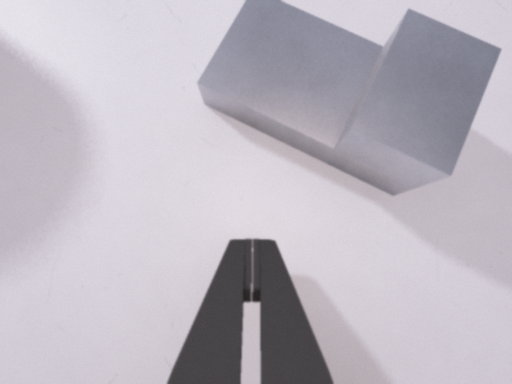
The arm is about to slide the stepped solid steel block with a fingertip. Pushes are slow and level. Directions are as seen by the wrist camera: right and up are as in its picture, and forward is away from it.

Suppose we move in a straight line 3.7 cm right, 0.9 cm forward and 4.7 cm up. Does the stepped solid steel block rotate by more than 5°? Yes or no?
Yes
